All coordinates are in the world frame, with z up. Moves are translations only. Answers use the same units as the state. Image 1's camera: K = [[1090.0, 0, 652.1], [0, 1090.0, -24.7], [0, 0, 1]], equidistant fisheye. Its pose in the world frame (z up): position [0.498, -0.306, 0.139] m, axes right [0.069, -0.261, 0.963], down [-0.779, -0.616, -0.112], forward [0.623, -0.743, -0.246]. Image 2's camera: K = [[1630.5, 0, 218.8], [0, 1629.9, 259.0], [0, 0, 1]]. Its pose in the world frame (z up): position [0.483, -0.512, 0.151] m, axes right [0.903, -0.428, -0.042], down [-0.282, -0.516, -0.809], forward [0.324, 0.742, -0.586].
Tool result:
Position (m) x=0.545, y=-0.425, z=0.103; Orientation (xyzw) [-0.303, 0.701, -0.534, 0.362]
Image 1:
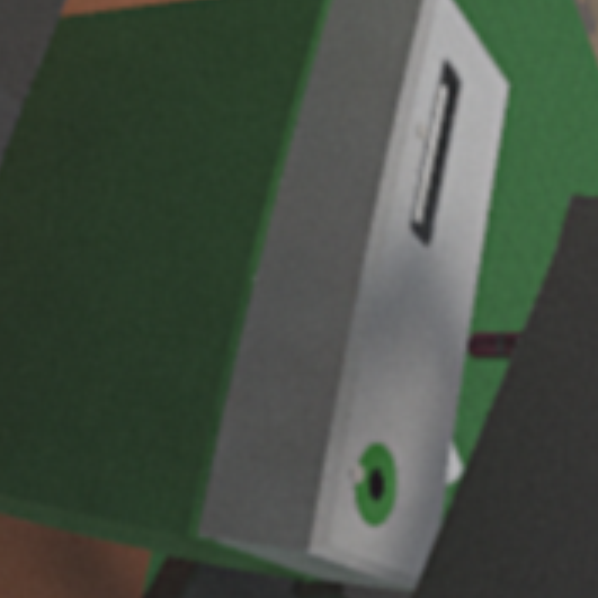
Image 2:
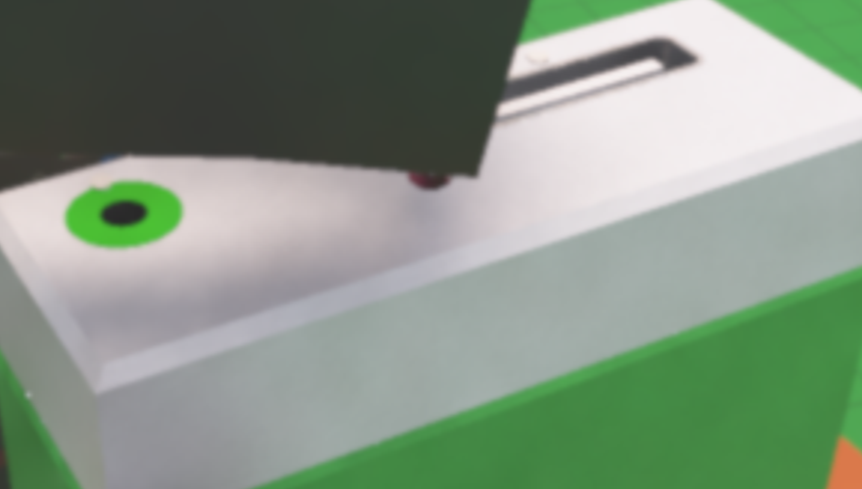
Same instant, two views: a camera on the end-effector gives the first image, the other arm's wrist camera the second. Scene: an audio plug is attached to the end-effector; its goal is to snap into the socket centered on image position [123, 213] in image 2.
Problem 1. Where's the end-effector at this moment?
x=0.545, y=-0.425, z=0.103

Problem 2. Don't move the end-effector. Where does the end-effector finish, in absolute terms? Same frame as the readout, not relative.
x=0.545, y=-0.425, z=0.103
